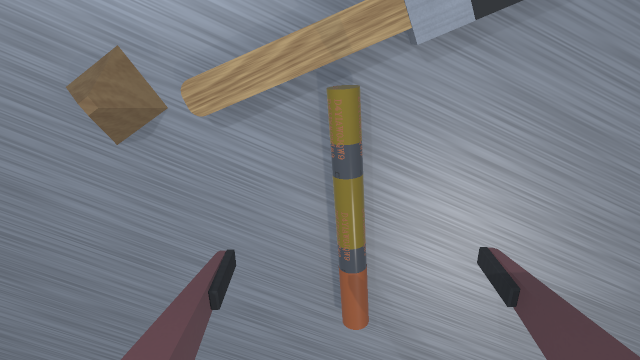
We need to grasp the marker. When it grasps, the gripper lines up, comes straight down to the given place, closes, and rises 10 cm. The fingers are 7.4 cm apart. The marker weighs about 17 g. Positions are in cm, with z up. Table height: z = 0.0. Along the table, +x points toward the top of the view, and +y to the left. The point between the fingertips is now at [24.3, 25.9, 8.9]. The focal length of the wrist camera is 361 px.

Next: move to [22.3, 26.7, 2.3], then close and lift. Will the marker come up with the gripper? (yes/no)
no

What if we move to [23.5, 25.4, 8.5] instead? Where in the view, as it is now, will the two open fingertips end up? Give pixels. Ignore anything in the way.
[253, 271] and [482, 268]

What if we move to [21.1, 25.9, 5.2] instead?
[260, 272] and [431, 270]

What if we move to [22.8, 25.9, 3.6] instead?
[263, 219] and [426, 217]

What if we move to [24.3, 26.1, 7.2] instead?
[239, 229] and [450, 227]

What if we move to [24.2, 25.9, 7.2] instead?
[246, 231] and [457, 229]

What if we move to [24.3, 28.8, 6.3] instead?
[171, 218] and [370, 216]
